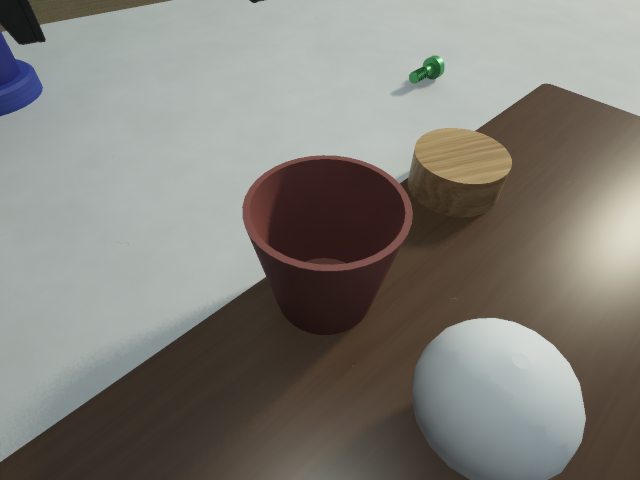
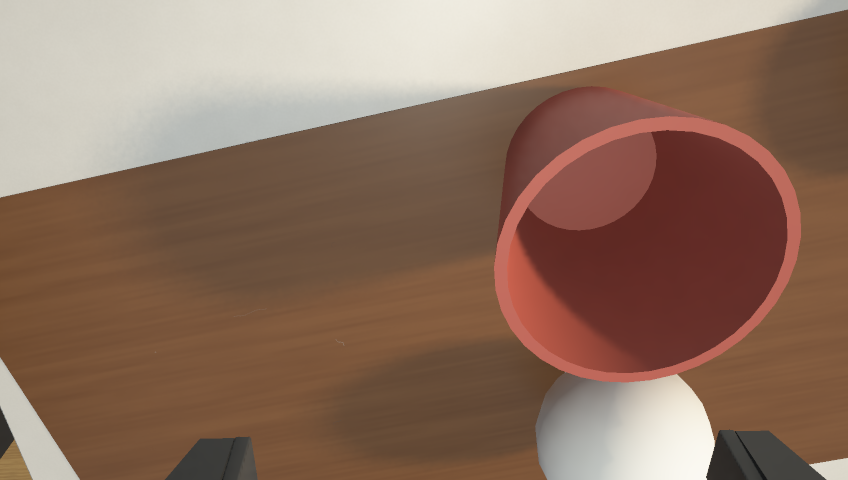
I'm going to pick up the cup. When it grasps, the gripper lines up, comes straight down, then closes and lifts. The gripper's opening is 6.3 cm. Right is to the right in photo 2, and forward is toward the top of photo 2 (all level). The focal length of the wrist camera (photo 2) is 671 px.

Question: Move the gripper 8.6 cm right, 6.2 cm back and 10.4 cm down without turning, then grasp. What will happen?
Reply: A finger hits the cup on the way in.

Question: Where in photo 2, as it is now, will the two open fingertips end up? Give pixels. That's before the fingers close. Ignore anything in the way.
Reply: (615, 348) and (809, 346)

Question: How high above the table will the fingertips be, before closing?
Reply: 5.6 cm

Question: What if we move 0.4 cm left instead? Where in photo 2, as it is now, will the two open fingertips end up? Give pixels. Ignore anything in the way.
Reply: (229, 459) and (685, 452)

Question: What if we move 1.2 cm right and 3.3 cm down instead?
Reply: (361, 318) and (705, 315)
